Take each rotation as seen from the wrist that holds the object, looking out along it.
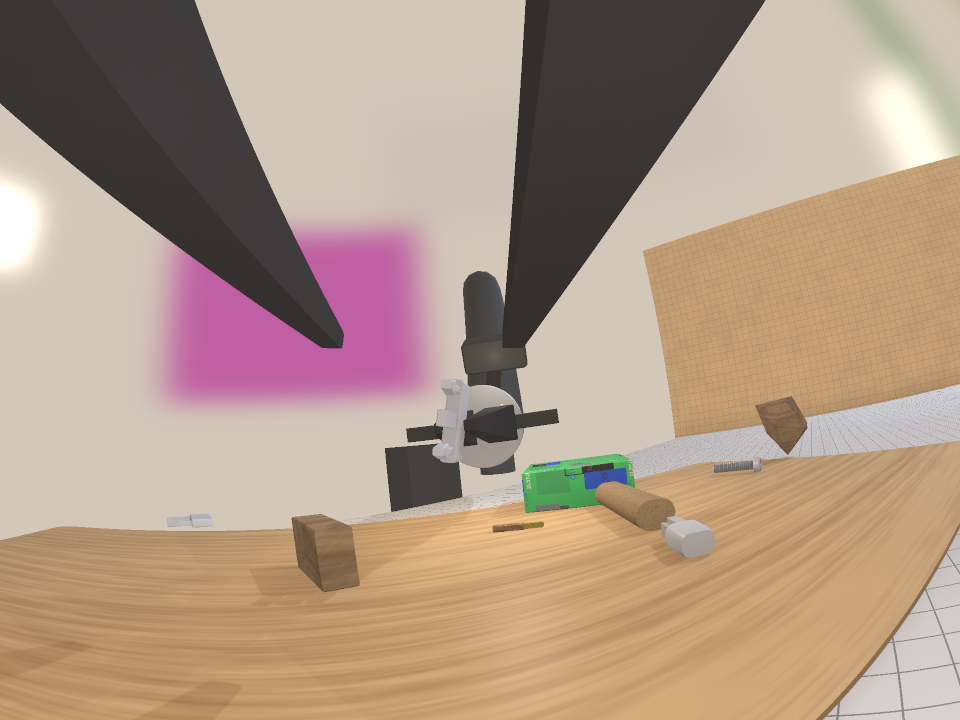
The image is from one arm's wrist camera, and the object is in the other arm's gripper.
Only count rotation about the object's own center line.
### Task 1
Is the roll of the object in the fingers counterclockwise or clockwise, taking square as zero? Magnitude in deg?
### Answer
Counterclockwise, 13°
